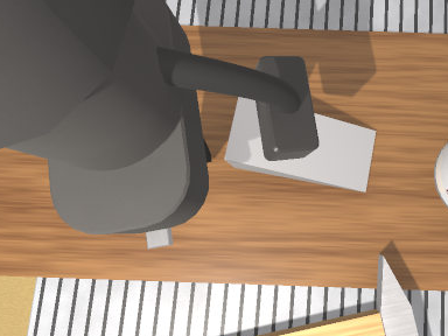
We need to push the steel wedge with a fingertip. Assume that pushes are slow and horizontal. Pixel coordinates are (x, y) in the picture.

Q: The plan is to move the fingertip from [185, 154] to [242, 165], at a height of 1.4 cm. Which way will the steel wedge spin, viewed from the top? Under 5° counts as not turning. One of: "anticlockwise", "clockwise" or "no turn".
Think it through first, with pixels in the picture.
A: In the picture, it goes mostly right.
The center of mass is at [286, 142].
The push's line passes below the center of mass.
Pushing right, below the center of mass, turns it counterclockwise.
Answer: anticlockwise
